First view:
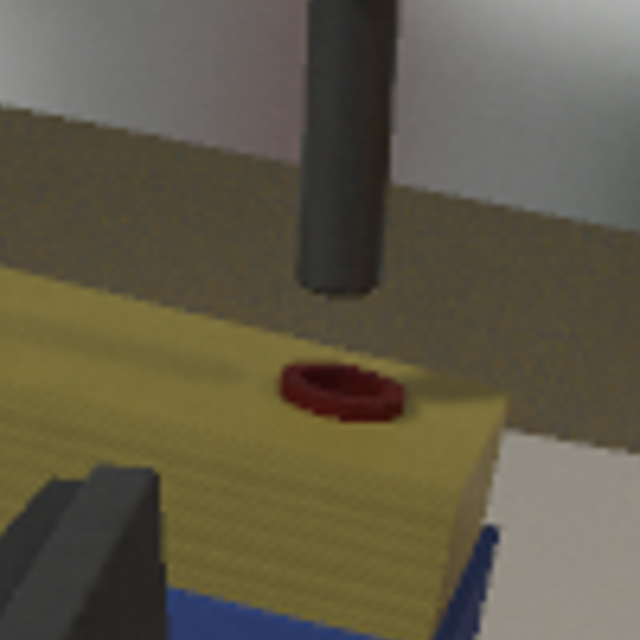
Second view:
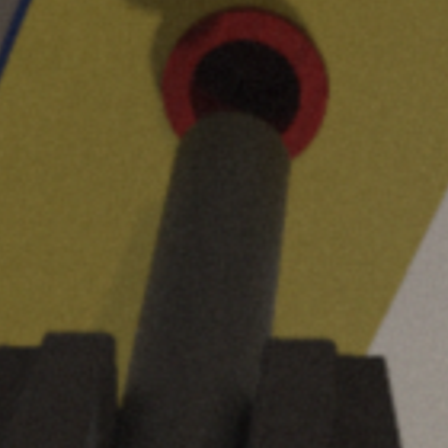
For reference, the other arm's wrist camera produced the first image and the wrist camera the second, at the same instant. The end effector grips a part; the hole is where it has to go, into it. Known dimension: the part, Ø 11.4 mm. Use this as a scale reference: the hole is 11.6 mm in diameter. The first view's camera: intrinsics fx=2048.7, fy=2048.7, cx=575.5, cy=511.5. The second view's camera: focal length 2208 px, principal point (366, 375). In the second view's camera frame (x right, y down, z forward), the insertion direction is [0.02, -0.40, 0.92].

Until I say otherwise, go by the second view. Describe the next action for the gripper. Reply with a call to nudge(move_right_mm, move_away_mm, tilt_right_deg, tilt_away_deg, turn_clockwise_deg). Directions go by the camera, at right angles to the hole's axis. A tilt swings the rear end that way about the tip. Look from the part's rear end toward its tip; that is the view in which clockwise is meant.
nudge(-0.4, -3.0, -2, -7, 0)
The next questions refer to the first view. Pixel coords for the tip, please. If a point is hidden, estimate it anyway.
(338, 286)
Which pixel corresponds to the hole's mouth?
(344, 382)
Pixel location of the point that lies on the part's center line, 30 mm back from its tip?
(351, 57)
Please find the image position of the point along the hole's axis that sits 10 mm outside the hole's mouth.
(357, 311)
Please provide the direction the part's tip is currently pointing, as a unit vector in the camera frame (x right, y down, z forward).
[-0.10, 0.92, 0.37]
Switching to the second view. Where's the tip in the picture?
(232, 161)
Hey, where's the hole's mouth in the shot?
(244, 93)
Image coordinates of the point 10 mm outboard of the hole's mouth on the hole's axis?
(238, 122)
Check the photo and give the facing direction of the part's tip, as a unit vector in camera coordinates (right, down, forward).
[0.02, -0.51, 0.86]
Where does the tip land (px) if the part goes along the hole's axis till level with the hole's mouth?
(242, 122)
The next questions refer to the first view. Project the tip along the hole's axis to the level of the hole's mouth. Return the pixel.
(321, 378)
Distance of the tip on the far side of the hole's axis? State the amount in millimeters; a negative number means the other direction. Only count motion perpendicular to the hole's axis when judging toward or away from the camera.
-0.4
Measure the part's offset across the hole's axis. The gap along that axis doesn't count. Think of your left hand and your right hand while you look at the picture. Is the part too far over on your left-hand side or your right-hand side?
It's too far over on the left-hand side.
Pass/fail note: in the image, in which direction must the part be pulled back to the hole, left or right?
Right
